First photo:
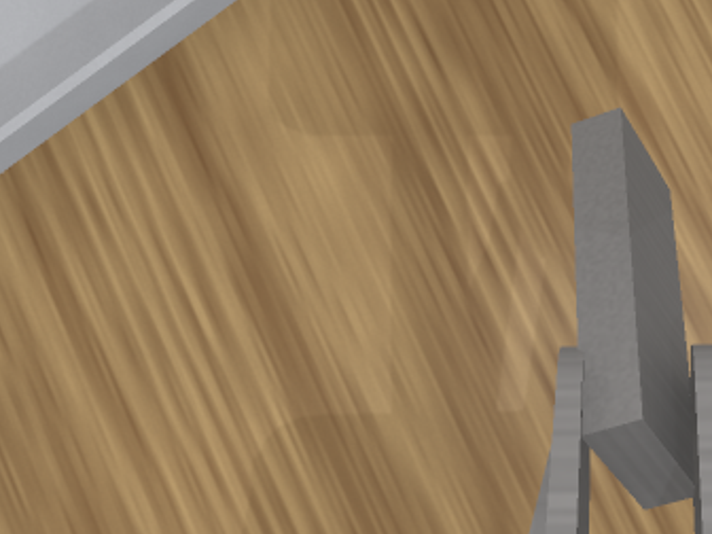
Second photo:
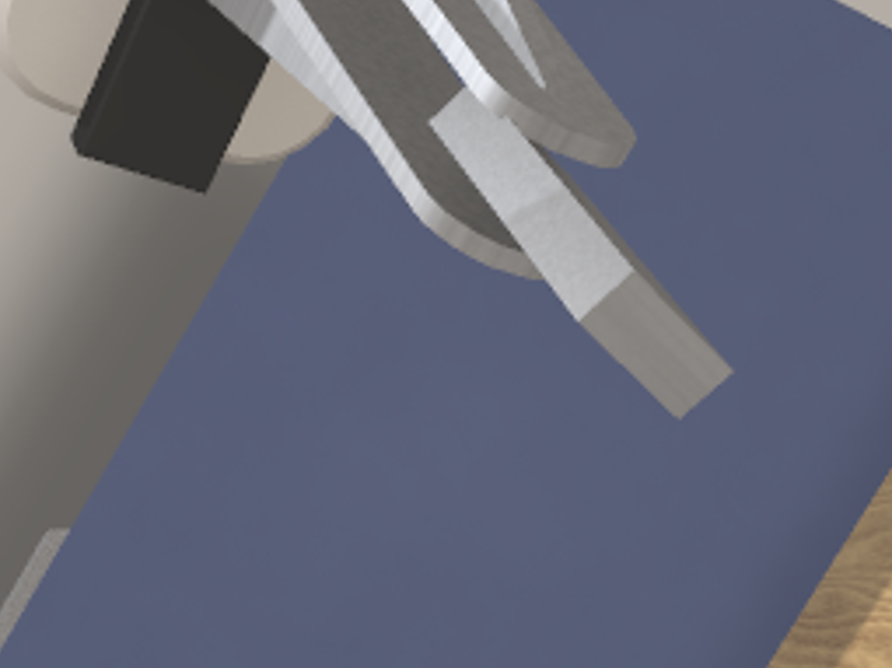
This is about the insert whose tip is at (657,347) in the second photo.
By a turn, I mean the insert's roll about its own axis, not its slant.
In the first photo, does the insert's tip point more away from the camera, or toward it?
Away
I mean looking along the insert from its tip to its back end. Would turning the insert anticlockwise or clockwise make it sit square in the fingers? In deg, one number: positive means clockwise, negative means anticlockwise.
-22
